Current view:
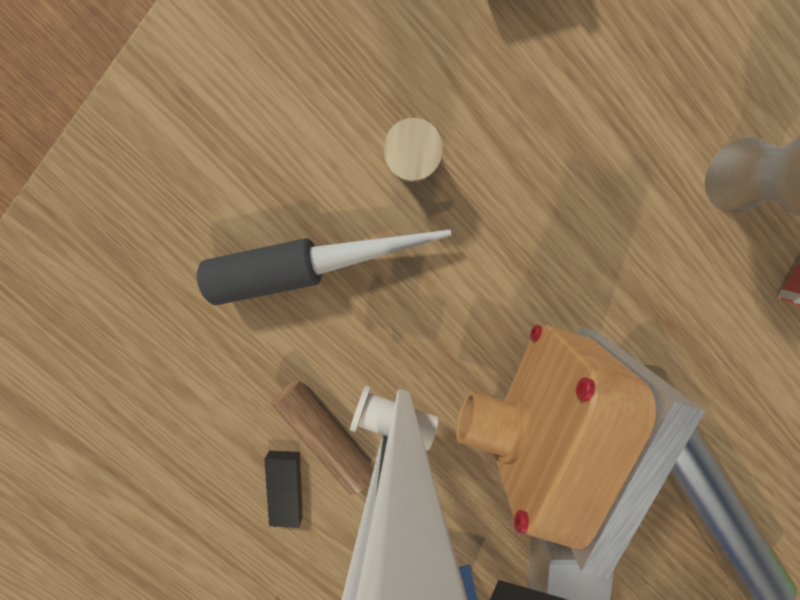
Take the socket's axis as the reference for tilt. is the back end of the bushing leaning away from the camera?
yes
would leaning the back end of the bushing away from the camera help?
no
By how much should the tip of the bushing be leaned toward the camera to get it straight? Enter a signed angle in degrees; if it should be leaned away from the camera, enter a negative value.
-3°
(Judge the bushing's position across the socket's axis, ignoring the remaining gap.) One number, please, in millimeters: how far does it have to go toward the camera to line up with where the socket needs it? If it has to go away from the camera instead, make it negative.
-2.6 mm
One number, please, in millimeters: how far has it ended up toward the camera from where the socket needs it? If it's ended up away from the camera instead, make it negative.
+2.6 mm
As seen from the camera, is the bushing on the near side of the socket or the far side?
near
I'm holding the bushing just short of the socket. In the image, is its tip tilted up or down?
Down
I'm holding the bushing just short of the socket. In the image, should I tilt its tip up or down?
Up
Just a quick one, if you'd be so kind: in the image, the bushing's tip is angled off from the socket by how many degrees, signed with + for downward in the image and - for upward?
+2°
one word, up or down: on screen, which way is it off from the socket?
down
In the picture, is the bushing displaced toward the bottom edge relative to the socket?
Yes
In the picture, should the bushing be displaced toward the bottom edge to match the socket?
No
